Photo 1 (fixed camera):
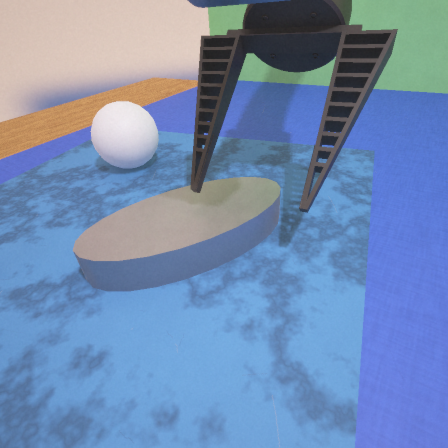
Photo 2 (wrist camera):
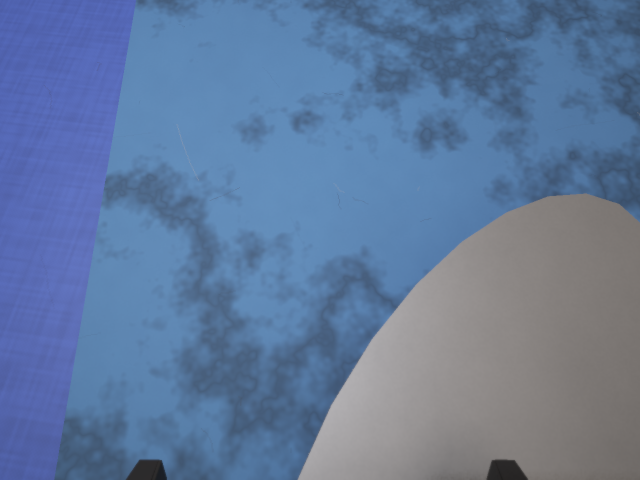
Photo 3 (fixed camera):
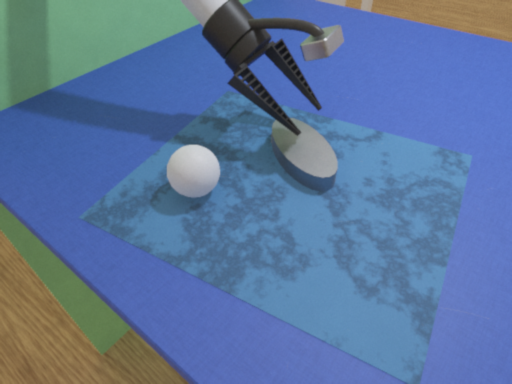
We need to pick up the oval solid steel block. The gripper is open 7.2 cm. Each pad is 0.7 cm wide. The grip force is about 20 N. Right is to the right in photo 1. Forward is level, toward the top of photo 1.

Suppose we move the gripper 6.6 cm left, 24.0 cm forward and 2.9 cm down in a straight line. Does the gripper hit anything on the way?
No.
